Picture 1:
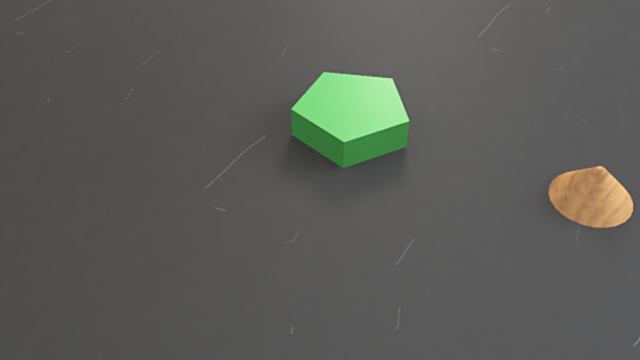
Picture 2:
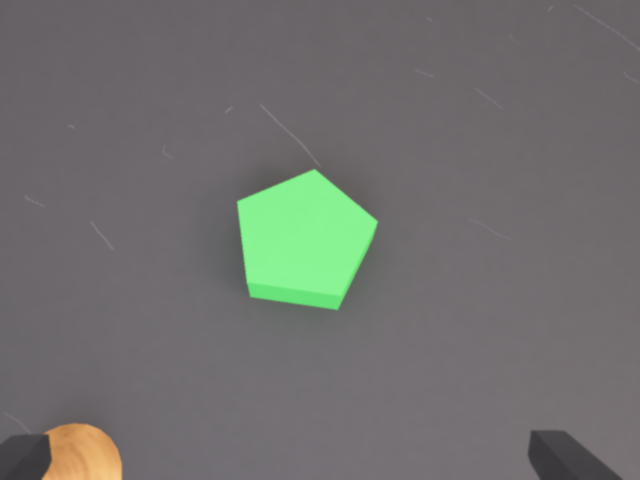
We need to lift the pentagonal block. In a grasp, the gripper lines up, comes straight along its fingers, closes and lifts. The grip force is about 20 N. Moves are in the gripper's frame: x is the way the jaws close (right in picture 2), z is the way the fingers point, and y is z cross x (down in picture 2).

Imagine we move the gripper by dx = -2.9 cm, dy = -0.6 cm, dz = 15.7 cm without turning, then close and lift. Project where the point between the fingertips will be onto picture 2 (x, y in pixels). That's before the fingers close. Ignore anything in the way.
[243, 247]

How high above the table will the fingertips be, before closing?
1.2 cm

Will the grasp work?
No

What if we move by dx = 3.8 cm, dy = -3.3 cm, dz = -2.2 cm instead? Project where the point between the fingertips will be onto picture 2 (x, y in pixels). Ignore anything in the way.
[516, 360]

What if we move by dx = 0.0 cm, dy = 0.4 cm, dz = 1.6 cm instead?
[295, 419]
